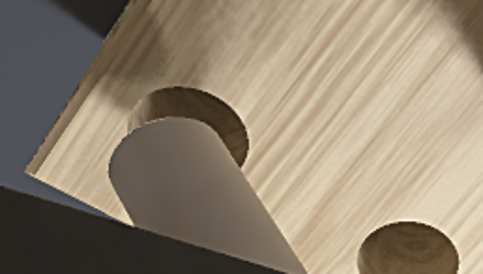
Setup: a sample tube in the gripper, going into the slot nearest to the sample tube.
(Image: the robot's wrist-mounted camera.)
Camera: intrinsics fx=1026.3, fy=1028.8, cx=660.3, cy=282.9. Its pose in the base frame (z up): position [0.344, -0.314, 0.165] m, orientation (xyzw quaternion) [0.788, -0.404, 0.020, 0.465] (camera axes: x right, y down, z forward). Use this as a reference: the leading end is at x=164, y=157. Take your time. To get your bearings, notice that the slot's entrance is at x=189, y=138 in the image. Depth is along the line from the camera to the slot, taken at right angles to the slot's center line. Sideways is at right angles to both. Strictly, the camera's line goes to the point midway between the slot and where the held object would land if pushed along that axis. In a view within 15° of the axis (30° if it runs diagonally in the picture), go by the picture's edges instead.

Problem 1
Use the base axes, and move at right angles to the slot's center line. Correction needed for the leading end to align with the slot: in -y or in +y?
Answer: -y
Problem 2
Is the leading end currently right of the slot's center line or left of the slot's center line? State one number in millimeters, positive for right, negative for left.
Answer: -1.8
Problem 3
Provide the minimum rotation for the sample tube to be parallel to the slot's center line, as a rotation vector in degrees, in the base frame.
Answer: [-31, -6, 2]
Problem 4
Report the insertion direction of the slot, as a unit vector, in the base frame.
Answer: [0.00, -0.34, -0.94]
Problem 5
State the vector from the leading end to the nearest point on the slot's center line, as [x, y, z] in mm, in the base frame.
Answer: [-2.5, -2.2, 0.8]
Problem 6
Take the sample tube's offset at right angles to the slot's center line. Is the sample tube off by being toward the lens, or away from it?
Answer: Toward the lens, 2.9 mm.
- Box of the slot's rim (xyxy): [127, 86, 248, 186]
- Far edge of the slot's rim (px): x=171, y=181
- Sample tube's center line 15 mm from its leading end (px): x=212, y=236
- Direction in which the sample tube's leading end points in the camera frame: [-0.59, -0.67, 0.44]
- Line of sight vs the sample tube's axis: 43 deg
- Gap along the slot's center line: 11.2 mm
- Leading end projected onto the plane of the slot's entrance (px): x=182, y=115
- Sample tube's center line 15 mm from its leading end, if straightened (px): x=137, y=223
